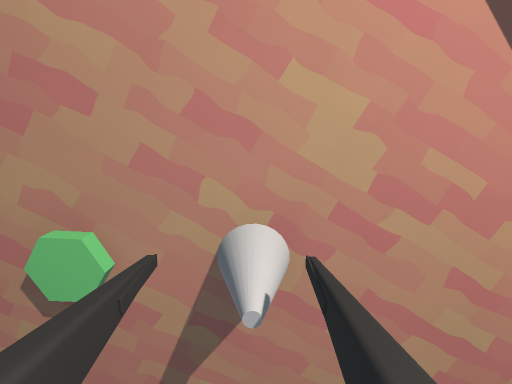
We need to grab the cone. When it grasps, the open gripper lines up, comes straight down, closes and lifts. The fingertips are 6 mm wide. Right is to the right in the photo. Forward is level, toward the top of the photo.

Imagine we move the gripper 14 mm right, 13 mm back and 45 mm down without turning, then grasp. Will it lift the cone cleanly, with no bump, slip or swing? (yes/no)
no

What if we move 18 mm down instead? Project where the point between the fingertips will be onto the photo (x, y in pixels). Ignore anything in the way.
[234, 242]

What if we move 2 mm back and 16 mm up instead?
[227, 286]
